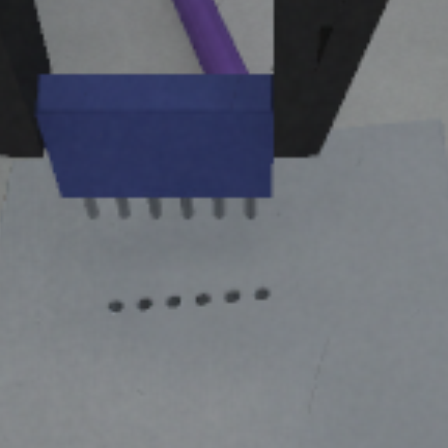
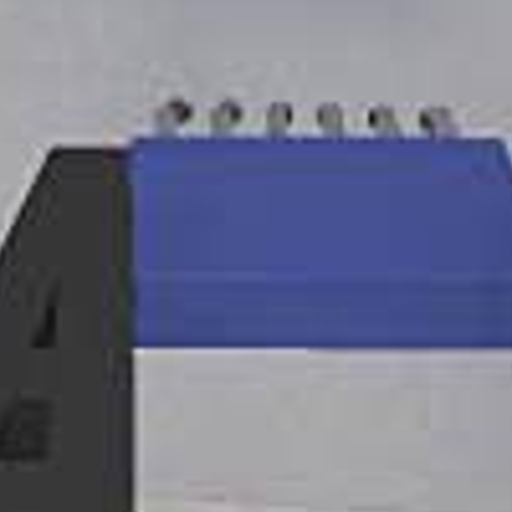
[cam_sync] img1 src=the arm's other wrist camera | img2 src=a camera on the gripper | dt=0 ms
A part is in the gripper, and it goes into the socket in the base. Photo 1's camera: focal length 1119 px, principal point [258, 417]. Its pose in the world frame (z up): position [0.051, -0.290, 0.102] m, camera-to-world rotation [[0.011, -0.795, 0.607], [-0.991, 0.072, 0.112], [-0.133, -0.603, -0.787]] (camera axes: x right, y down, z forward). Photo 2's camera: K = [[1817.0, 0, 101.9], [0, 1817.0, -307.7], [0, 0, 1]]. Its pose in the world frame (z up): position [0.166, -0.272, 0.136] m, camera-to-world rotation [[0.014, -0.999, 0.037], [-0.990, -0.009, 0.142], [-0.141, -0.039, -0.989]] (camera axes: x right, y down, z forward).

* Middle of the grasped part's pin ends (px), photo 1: [172, 213]
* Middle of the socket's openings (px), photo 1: [187, 299]
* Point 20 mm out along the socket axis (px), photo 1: [152, 168]
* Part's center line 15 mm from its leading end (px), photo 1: [161, 134]
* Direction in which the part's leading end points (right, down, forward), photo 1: [0.00, 0.35, 0.94]
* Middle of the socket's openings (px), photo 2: [304, 116]
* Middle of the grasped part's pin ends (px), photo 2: [303, 114]
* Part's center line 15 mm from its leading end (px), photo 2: [329, 244]
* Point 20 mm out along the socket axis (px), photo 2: [293, 182]
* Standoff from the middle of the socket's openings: 12 mm
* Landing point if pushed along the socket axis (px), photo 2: [308, 83]
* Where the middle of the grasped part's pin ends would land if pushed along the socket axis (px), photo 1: [190, 285]

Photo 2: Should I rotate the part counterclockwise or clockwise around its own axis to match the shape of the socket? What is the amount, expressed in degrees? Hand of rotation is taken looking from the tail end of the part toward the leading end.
0°

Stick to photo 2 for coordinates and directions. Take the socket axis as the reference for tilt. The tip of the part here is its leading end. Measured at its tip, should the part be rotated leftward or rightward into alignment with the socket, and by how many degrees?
Rightward, 7°

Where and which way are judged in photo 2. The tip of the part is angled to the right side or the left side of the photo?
It is angled to the left side.

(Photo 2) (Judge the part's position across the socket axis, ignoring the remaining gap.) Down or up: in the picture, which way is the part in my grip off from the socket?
up

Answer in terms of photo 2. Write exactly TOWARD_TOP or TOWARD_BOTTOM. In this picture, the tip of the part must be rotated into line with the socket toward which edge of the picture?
TOWARD_BOTTOM

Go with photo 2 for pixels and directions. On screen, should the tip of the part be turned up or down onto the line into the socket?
down

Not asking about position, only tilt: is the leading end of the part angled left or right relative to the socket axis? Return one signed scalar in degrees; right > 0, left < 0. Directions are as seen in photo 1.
-3

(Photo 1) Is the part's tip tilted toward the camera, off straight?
No.

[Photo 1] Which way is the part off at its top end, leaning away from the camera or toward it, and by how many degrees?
Toward the camera, 18°
